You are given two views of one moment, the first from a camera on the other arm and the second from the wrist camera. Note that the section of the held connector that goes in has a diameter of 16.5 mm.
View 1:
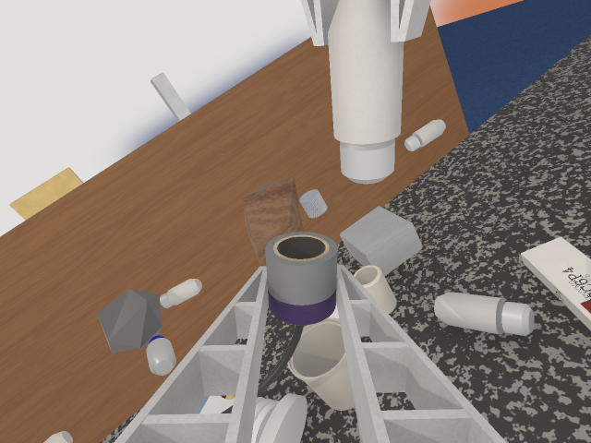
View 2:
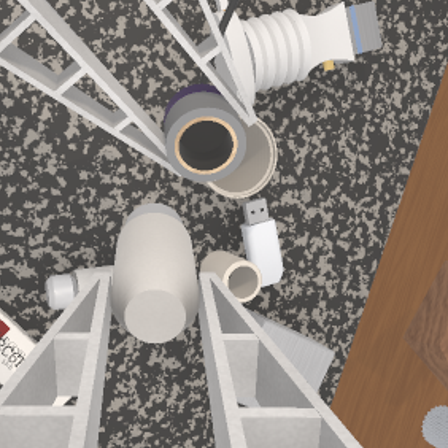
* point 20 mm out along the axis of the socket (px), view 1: (300, 192)
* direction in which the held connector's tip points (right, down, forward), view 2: [0.03, -0.33, 0.94]
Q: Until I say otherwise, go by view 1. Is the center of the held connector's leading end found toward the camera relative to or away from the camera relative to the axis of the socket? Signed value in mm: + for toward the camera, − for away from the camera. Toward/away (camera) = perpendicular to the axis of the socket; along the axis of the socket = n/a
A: -3.1
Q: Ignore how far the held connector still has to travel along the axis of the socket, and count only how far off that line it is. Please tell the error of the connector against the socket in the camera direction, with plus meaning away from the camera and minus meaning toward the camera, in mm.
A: +3.1 mm
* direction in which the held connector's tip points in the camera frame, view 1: [0.11, 0.86, 0.50]
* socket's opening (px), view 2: (205, 146)
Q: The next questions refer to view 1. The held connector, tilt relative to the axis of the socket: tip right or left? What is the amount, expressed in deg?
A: right, 5°
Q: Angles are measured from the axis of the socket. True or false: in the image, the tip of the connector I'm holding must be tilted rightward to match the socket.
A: False
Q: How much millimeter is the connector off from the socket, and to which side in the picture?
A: 21.3 mm to the right
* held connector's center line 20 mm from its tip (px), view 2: (154, 257)
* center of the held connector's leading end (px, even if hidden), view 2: (153, 227)
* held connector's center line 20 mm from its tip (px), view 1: (366, 113)
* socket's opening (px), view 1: (301, 247)
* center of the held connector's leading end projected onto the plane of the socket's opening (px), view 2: (153, 187)
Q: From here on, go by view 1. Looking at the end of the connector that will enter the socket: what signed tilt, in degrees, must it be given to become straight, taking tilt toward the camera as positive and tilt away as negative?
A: 7°
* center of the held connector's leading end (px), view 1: (367, 176)
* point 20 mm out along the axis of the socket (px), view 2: (211, 174)
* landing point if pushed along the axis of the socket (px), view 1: (363, 244)
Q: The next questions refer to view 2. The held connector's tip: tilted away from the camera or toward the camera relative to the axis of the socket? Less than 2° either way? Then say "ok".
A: away
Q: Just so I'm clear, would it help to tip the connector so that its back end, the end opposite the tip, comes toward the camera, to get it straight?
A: No
